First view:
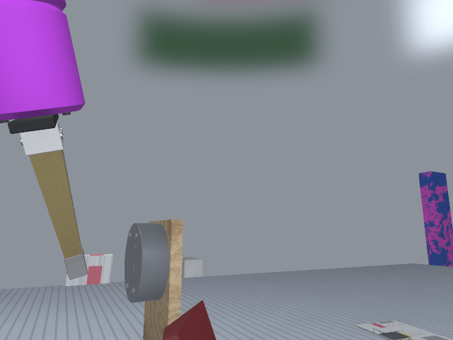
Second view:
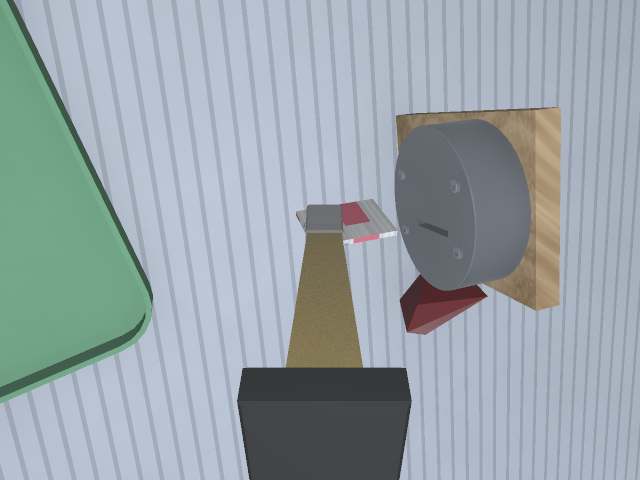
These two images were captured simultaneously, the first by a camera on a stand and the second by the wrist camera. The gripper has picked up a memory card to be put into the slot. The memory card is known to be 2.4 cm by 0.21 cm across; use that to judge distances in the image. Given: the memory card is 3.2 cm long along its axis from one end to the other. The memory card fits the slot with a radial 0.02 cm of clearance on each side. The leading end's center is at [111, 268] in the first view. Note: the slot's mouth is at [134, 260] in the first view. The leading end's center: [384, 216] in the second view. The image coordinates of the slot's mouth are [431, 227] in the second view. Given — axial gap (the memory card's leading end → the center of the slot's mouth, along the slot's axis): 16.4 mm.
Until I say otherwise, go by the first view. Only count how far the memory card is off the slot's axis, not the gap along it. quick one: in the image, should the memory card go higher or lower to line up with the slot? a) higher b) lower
a
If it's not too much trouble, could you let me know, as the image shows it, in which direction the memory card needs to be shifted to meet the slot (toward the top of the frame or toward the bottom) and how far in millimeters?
Toward the top of the frame, 5.7 mm
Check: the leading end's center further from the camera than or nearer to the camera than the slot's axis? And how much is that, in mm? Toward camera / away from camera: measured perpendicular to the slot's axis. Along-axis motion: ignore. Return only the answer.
6.8 mm further
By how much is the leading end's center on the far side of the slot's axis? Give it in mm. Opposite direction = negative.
6.8
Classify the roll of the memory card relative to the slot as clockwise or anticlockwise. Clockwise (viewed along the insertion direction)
clockwise
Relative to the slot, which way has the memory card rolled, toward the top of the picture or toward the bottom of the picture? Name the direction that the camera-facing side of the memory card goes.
down
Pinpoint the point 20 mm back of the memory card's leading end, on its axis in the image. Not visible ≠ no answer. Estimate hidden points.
[84, 269]
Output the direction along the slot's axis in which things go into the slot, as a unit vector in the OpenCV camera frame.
[0.88, 0.09, 0.47]
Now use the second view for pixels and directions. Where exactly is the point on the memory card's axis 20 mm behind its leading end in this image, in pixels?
[335, 224]
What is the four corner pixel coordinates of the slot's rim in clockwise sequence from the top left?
[417, 219], [447, 231], [448, 237], [417, 224]
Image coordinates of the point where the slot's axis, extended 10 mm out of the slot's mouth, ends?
[408, 232]
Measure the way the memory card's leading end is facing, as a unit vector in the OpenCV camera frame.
[0.95, -0.17, 0.25]
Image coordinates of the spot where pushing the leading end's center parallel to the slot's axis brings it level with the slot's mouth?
[423, 209]
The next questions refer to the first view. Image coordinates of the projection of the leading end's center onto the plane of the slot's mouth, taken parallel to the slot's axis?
[132, 267]
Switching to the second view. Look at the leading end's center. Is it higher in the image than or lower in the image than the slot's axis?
higher
